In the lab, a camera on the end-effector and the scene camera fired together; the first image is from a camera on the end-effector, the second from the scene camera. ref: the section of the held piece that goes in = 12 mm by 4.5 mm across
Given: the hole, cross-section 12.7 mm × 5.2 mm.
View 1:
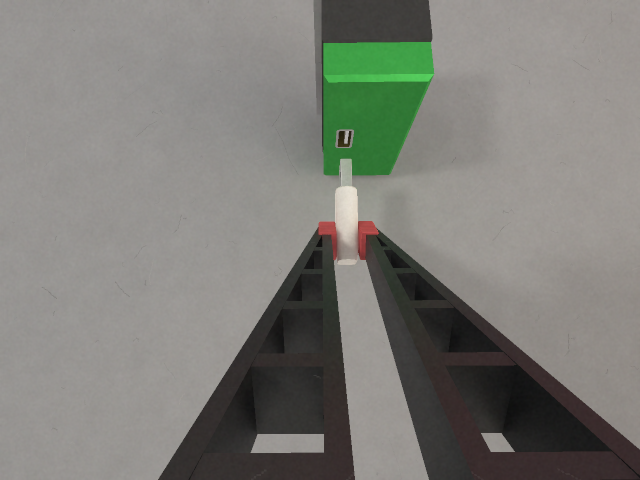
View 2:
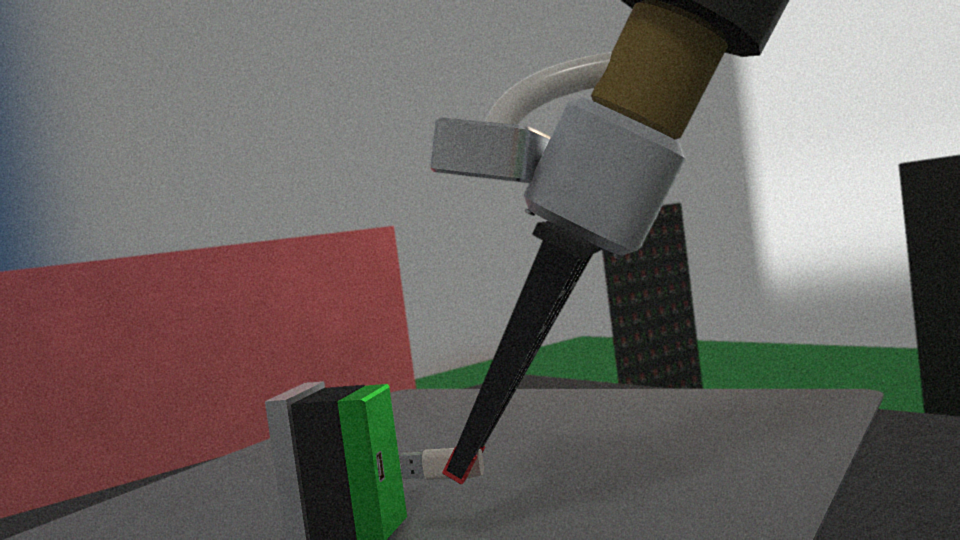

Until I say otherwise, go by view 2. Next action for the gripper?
It's lined up and straight, so slide it straight in.
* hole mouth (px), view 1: [344, 139]
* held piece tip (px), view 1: [345, 165]
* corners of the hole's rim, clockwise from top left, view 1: [338, 130], [351, 130], [349, 146], [337, 147]
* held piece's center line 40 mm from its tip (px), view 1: [347, 260]
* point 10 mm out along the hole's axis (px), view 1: [345, 160]
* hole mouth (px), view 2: [380, 466]
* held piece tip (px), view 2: [402, 465]
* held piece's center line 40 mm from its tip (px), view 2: [480, 462]
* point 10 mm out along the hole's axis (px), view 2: [399, 465]
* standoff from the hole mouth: 11.9 mm
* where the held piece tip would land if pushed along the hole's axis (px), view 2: [380, 467]
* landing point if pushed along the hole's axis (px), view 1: [344, 139]
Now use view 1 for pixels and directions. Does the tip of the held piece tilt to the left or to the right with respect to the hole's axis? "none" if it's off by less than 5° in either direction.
none
